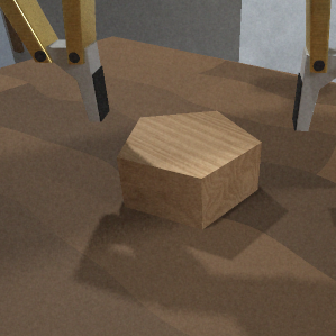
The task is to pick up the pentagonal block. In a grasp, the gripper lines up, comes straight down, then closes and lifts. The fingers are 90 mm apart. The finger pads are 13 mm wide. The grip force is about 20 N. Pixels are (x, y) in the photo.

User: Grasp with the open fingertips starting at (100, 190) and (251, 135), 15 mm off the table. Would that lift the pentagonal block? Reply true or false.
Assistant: true
